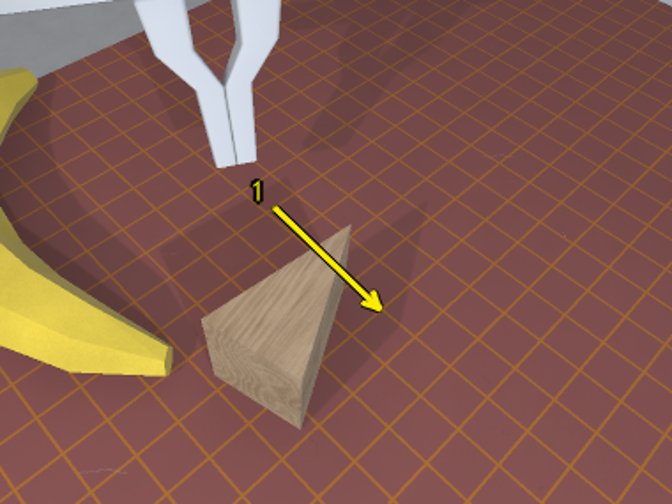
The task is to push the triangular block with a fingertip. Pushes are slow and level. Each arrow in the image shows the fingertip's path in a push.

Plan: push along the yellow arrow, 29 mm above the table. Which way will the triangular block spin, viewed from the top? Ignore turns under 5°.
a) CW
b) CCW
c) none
a
